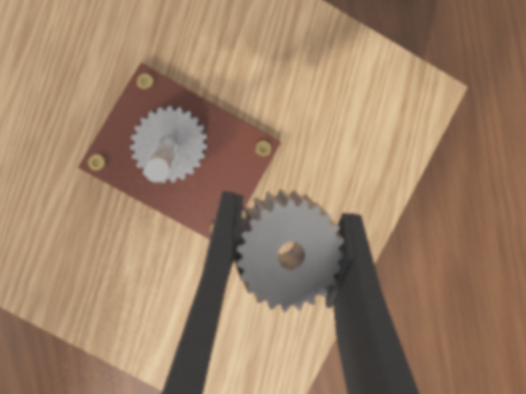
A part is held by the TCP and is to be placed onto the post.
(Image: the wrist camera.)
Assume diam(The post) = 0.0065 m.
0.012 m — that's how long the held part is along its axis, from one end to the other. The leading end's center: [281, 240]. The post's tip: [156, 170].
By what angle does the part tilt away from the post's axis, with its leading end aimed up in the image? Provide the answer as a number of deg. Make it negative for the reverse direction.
+1
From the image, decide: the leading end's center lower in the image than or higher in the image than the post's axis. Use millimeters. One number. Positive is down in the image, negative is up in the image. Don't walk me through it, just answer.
+19.0
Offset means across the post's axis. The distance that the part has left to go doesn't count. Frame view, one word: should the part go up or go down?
up
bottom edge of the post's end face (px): [156, 182]
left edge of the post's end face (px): [144, 170]
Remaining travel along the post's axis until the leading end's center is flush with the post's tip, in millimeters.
Can't tell exactly from nearly end-on: roughly 0 to 16 mm. A side view would help.
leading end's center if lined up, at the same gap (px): [155, 172]
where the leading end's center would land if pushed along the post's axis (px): [279, 236]
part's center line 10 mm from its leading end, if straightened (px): [287, 252]
